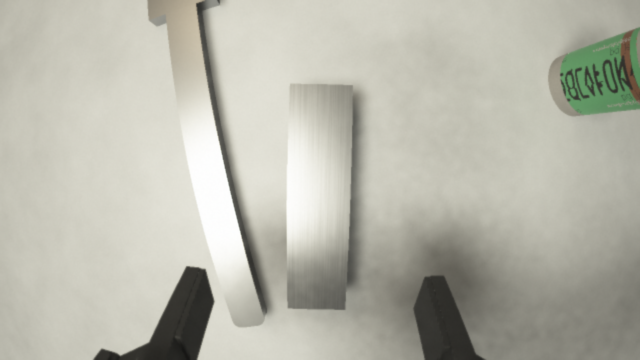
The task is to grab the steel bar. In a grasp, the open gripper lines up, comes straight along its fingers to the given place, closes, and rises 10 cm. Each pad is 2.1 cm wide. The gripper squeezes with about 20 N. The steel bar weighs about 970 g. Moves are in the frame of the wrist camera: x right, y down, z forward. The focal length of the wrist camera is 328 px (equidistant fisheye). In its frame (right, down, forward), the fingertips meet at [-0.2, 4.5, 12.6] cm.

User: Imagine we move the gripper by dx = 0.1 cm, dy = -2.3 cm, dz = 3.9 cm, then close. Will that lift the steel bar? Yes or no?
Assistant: No
